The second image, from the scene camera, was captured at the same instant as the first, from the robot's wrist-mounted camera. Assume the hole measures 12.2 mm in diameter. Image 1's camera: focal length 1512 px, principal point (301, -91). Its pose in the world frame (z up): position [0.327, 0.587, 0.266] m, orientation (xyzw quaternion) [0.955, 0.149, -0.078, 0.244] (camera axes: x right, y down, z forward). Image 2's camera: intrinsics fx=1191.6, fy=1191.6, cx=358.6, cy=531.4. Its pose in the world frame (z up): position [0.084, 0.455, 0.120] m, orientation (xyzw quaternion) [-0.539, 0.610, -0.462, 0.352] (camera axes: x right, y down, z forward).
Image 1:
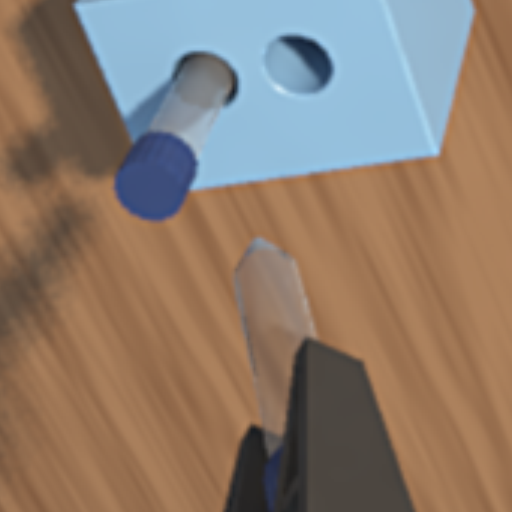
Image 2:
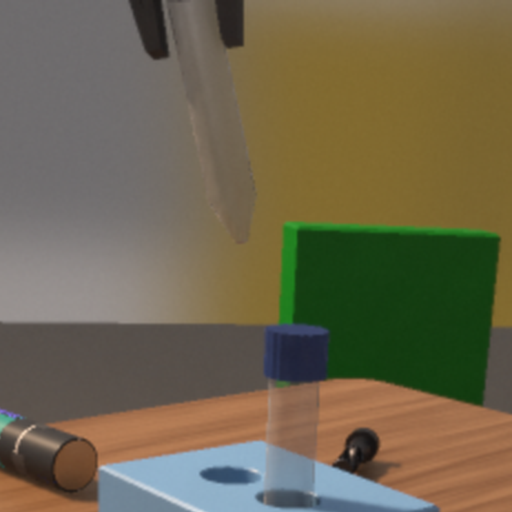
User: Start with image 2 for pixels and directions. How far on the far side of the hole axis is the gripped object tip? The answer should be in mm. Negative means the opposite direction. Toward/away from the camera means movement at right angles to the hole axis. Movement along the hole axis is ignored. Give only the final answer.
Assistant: 4.9
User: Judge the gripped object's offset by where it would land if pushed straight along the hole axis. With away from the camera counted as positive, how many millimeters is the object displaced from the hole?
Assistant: 4.9 mm
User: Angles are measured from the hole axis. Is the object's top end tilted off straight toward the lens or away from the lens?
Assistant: Away from the lens, 19 degrees.
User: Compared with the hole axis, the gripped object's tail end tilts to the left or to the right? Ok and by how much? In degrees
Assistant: left, 14°
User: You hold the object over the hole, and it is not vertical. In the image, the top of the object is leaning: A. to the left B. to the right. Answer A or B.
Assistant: A
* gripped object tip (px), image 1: (258, 245)
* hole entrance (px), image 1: (297, 66)
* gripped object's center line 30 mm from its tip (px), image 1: (288, 370)
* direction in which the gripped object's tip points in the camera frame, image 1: [-0.16, -0.33, 0.93]
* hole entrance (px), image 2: (231, 474)
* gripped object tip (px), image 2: (241, 242)
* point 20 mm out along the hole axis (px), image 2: (235, 376)
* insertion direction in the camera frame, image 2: [-0.07, 0.94, 0.33]
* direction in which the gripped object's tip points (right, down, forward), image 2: [0.20, 0.98, 0.04]
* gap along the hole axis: 45.3 mm
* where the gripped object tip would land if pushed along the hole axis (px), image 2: (233, 468)
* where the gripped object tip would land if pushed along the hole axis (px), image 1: (323, 78)
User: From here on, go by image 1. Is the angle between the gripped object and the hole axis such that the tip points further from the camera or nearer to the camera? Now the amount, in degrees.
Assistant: further, 14°
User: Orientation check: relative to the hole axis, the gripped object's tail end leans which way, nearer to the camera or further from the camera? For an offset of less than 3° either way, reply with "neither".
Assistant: nearer
